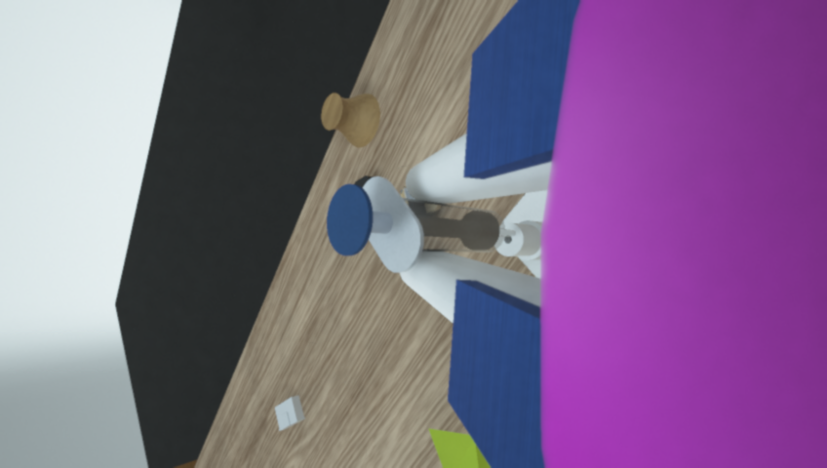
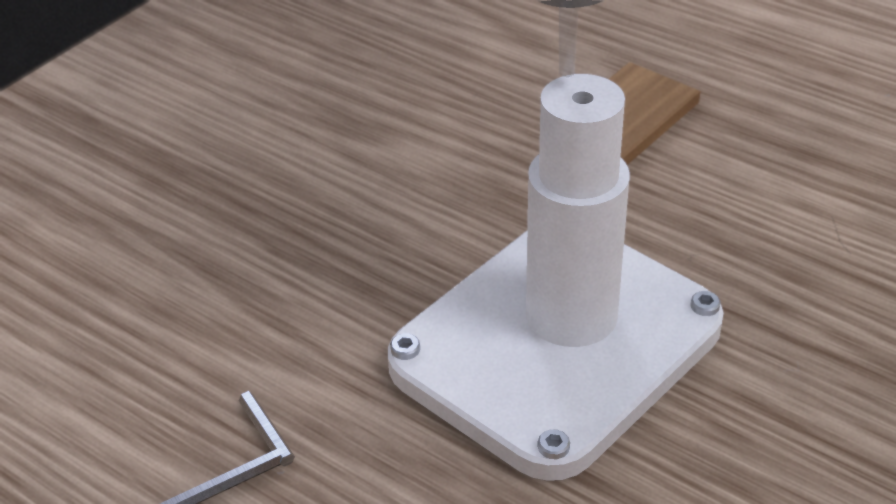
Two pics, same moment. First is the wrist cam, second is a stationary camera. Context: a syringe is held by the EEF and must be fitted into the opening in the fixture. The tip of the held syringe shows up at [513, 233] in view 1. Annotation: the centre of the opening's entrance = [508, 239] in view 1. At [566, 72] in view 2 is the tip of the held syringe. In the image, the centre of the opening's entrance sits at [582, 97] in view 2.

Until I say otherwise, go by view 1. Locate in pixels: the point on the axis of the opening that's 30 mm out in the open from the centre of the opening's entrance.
[468, 237]
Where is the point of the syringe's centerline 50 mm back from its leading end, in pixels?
[437, 227]
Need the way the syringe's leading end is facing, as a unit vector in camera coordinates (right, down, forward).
[0.71, 0.04, 0.70]
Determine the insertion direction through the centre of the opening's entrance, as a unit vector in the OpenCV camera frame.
[0.70, 0.03, 0.72]
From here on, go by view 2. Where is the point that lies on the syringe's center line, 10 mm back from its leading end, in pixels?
[568, 27]
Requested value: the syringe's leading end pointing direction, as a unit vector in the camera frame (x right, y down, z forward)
[0.04, 0.72, 0.69]
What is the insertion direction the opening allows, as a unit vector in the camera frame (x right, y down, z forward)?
[0.03, 0.74, 0.67]
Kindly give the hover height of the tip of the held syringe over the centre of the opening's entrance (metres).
0.003 m
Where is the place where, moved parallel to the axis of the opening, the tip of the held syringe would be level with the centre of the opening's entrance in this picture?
[566, 85]
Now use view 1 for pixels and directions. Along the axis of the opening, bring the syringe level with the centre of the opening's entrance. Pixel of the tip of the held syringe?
[516, 233]
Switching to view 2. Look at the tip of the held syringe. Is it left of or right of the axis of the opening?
left
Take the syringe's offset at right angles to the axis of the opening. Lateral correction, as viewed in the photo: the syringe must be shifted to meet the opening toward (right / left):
Right
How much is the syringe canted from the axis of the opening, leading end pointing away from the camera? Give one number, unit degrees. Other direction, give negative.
1.6
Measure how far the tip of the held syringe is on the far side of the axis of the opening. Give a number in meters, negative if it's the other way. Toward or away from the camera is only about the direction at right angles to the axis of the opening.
0.004
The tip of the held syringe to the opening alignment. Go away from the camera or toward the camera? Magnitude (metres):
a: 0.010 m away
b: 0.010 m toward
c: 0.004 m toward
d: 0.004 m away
c
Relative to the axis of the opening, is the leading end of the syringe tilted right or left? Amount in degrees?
right, 0.4°
